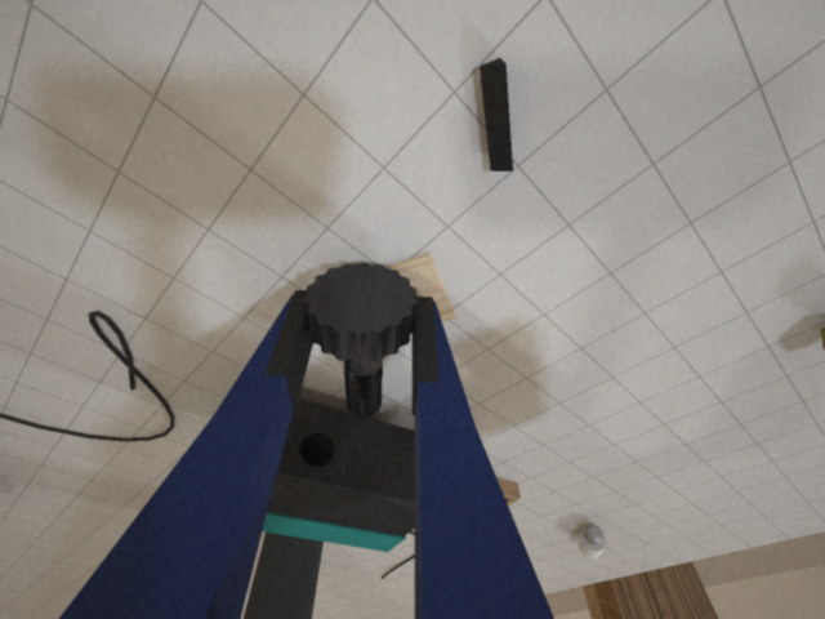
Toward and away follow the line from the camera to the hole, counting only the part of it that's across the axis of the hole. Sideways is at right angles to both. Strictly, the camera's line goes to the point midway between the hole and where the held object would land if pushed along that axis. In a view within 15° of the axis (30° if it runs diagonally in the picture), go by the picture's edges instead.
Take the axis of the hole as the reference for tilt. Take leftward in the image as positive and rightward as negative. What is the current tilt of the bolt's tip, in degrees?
-20.9°
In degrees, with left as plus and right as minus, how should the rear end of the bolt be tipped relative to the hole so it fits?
-20.9°
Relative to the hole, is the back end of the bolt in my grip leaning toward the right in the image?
No
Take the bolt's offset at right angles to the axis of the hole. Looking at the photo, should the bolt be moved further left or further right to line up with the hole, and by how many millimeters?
Further left, 5.9 mm
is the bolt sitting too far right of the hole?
yes
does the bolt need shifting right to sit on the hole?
no
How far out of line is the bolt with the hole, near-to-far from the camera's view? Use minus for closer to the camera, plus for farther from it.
+15.5 mm
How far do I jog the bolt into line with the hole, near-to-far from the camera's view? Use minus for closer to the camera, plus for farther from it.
-15.5 mm
